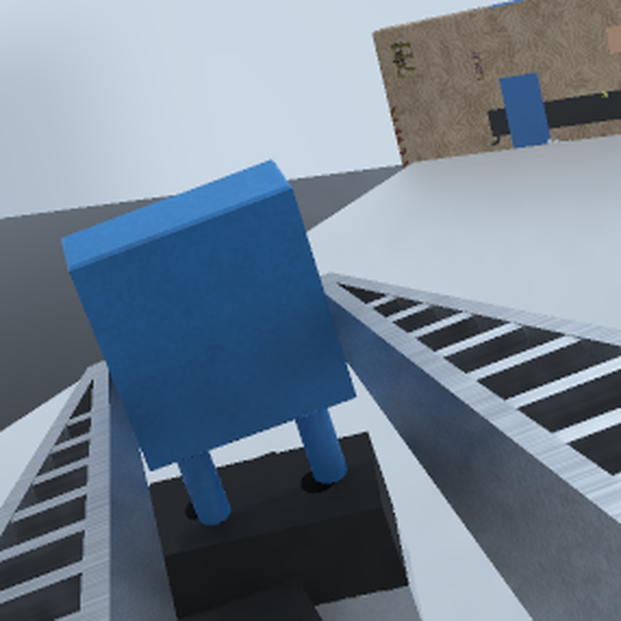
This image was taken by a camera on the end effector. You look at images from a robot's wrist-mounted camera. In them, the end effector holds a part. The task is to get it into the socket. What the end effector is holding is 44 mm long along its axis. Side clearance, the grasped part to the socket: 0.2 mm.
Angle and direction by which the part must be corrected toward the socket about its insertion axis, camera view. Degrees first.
12° clockwise
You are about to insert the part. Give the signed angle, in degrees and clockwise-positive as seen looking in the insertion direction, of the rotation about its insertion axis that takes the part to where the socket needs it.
+12°
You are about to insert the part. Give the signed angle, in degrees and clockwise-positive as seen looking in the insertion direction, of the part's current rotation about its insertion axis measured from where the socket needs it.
-12°
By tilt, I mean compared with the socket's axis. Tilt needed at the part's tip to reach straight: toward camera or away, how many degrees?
Away, 2°
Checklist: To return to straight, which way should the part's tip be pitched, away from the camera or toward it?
The tip should be pitched 2° away from the camera.
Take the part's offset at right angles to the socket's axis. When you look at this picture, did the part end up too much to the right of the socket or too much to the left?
right
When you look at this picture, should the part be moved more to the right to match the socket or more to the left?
left
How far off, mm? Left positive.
-2 mm
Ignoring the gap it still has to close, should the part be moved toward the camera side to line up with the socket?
No
